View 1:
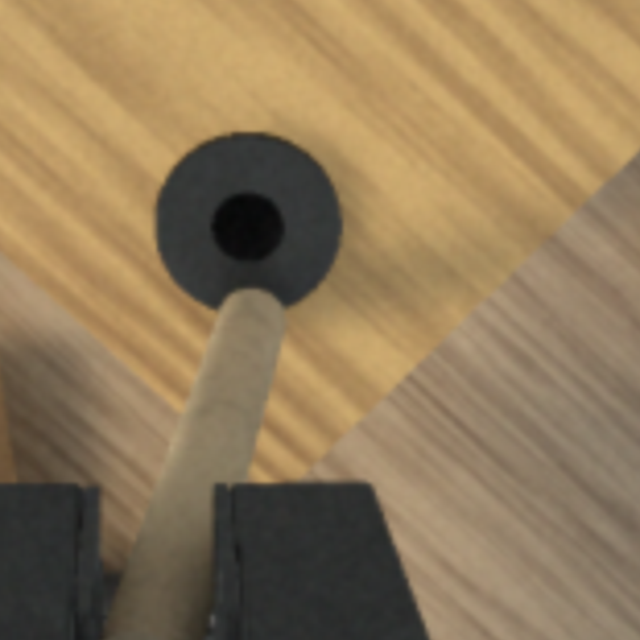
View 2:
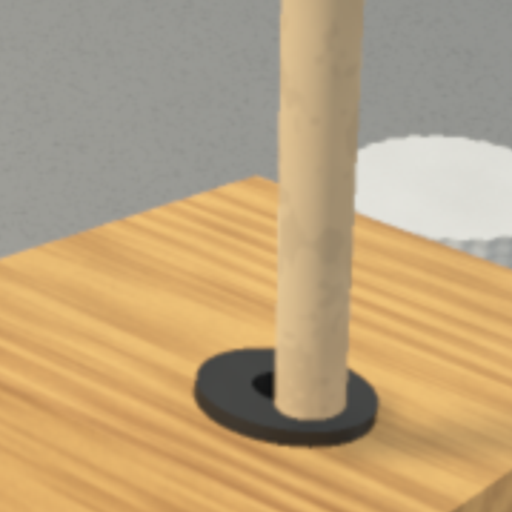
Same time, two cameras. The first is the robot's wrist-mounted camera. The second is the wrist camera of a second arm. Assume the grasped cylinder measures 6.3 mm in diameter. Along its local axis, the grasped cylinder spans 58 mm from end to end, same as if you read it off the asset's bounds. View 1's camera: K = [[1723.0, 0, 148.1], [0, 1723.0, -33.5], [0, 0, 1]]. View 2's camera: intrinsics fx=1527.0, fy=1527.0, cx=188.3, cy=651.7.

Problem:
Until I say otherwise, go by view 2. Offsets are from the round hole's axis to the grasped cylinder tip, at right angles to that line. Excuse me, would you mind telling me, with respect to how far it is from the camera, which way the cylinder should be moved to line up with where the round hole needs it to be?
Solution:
Farther from the camera
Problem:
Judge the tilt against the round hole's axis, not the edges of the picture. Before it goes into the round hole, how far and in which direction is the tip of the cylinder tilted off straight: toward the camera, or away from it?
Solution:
2° away from the camera
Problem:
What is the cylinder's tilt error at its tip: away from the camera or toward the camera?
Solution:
The tip is off by 2° away from the camera.
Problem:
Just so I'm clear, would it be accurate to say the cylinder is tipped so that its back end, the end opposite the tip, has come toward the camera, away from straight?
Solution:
Yes
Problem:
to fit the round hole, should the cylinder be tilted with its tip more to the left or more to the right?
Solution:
left
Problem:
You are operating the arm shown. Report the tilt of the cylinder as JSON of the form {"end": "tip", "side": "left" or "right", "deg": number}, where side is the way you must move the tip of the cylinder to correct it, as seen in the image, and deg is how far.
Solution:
{"end": "tip", "side": "left", "deg": 8}
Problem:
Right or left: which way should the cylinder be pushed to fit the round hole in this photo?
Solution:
It should be pushed to the left.
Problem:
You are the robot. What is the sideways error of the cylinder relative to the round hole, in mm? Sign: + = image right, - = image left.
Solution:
+2.3 mm
